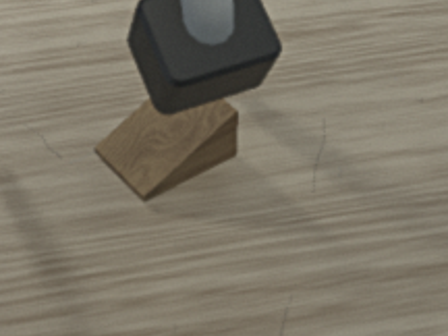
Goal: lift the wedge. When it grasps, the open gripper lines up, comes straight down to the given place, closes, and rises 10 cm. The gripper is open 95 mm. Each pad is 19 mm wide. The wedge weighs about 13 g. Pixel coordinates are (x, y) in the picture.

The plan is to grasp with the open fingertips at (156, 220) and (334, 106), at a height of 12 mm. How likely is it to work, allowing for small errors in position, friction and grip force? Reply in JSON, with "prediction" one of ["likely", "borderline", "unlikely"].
{"prediction": "unlikely"}
